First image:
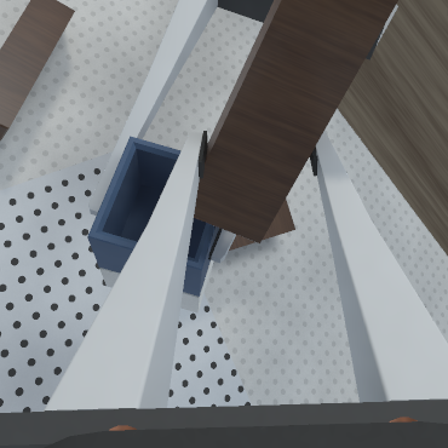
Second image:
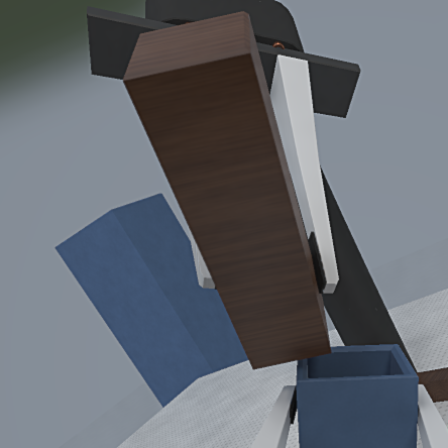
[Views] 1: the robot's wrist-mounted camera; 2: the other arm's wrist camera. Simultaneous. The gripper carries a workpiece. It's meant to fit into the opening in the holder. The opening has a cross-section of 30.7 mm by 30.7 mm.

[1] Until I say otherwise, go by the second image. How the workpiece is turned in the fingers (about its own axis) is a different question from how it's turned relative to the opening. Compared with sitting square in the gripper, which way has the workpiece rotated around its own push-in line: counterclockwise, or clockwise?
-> It has rotated clockwise, by 7 degrees.
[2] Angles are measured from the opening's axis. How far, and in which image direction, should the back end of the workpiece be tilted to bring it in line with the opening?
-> 10° to the right
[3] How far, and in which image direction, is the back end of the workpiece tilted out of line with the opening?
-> 10° to the left
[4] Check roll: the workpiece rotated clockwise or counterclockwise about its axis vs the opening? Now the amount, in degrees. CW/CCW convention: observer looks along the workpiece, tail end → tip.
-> counterclockwise, 1 degree
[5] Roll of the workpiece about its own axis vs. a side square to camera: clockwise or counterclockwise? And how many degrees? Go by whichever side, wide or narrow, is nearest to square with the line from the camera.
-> clockwise, 9 degrees
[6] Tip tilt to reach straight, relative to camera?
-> 31° toward the camera.
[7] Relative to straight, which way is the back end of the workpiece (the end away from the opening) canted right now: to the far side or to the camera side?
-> Camera side
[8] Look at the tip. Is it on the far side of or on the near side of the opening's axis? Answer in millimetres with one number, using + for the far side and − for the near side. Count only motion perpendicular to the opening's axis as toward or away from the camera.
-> -1
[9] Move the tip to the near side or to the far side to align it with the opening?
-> far side
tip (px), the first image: (226, 204)
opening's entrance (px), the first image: (164, 199)
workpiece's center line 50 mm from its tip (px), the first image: (292, 75)
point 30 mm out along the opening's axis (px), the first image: (161, 160)
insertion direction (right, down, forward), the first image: [-0.11, 0.50, 0.86]
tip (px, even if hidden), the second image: (290, 335)
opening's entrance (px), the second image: (352, 360)
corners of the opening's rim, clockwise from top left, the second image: (306, 349), (390, 346), (405, 373), (307, 377)
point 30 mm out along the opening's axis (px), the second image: (351, 271)
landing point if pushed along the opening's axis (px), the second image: (291, 363)
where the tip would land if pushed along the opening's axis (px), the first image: (224, 215)
